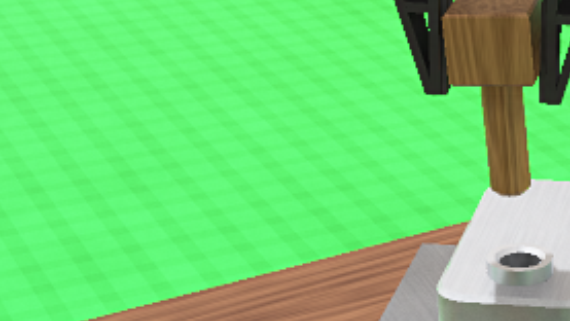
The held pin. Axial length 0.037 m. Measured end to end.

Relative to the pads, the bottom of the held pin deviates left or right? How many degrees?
right, 6 degrees
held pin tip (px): (511, 191)
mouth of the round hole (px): (520, 256)
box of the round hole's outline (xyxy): [499, 248, 540, 265]
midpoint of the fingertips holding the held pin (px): (495, 93)
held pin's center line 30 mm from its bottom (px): (496, 38)
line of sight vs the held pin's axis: 68 degrees
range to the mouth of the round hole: 32.9 cm
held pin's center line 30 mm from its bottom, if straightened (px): (505, 38)
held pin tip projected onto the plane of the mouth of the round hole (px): (513, 255)
